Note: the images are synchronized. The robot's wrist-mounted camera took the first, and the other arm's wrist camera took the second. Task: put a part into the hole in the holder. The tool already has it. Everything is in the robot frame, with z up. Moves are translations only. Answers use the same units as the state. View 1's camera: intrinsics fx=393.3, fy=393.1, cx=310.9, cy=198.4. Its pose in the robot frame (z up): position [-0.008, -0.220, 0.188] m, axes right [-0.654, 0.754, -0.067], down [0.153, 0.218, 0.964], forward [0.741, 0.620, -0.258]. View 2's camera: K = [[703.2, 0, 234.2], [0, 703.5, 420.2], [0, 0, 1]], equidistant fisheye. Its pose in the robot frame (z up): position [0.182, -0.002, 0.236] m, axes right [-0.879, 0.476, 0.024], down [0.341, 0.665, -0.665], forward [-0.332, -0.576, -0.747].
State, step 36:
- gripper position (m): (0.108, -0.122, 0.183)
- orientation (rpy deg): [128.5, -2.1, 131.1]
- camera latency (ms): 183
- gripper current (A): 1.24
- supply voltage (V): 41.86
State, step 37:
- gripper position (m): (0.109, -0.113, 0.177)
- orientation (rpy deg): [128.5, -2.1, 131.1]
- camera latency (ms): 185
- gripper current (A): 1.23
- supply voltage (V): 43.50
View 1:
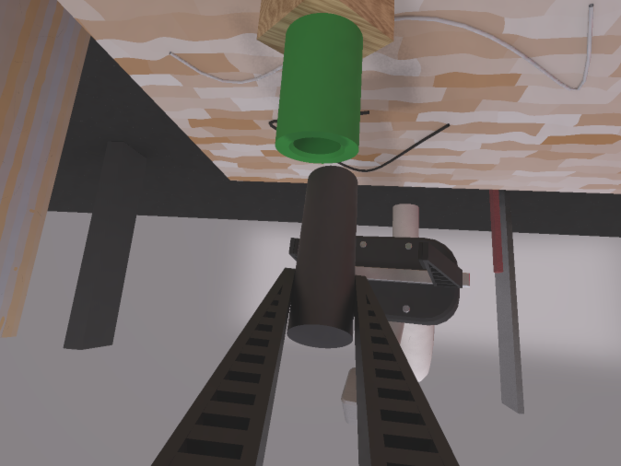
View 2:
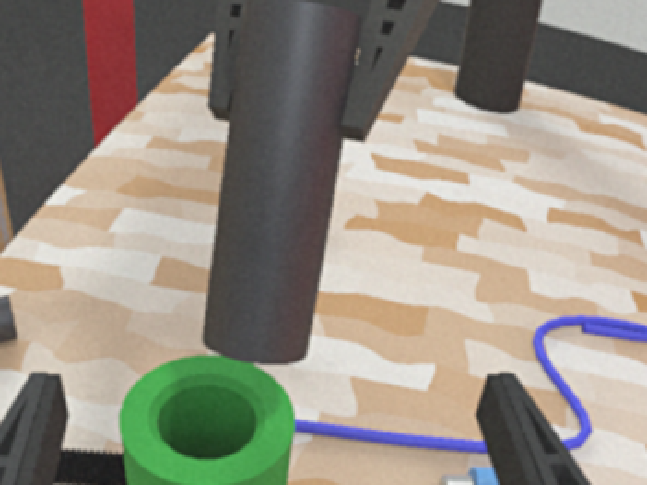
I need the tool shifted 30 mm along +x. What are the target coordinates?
(0.139, -0.113, 0.177)

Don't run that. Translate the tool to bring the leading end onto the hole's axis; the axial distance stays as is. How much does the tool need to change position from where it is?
(0.011, -0.002, 0.000)

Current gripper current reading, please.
1.23 A

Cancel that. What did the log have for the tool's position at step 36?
(0.108, -0.122, 0.183)
